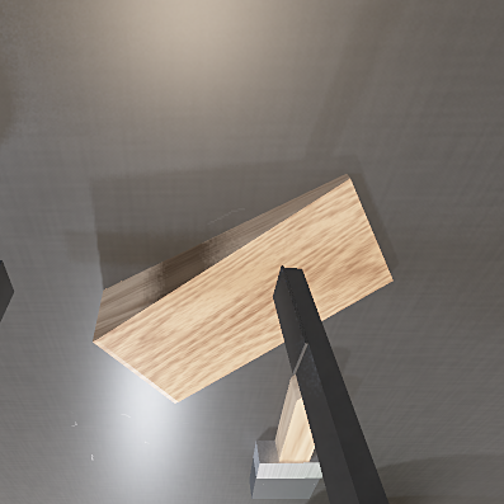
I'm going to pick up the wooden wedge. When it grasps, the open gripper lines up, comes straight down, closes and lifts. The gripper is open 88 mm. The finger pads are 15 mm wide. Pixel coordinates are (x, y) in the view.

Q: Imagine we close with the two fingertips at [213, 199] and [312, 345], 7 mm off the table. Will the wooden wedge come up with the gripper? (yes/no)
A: yes
